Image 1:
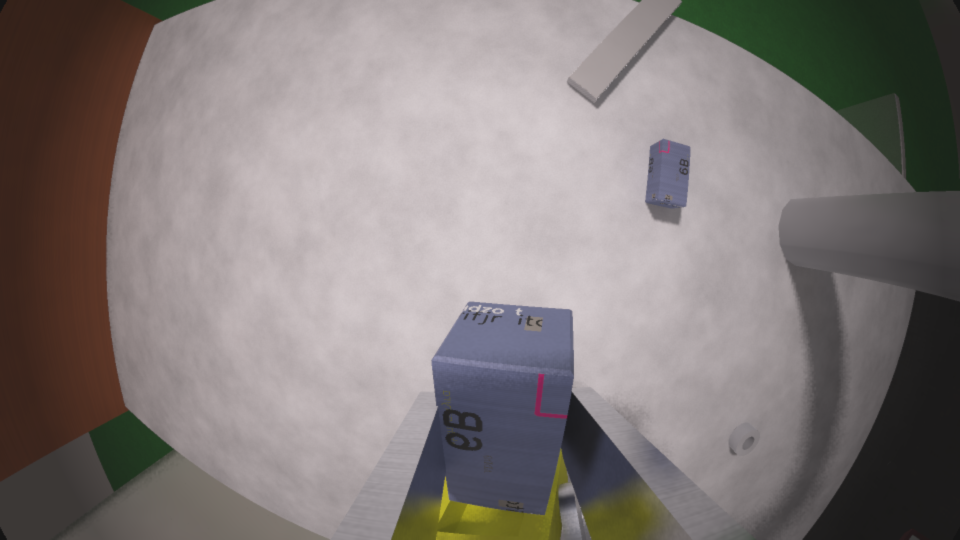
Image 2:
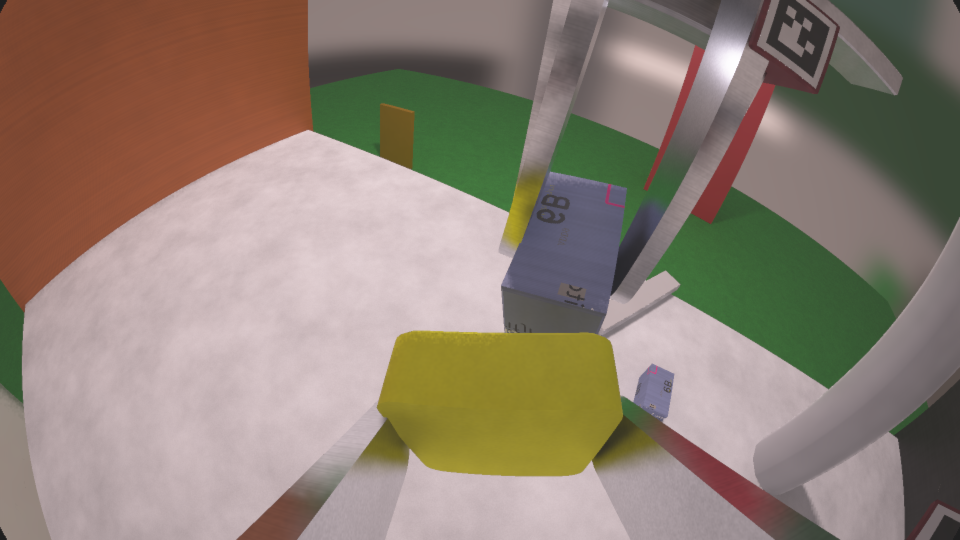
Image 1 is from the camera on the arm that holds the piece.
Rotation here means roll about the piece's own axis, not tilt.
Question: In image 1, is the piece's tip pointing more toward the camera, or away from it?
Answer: Away
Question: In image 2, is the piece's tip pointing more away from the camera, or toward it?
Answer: Toward
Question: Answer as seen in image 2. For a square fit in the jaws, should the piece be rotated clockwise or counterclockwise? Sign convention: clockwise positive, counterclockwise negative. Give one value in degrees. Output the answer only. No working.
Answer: 13
